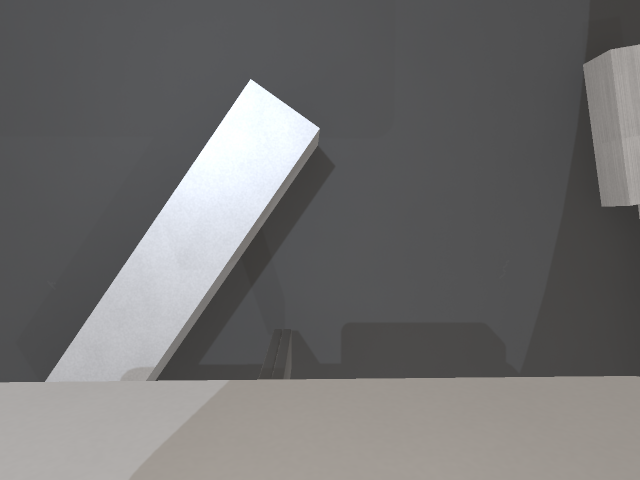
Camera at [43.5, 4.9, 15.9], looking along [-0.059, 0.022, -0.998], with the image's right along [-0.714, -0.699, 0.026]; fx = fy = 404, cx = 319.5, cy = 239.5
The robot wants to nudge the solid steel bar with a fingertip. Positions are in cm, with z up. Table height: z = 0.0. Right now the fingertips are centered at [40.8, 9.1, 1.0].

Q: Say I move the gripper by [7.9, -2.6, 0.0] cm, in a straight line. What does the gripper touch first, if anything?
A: The solid steel bar
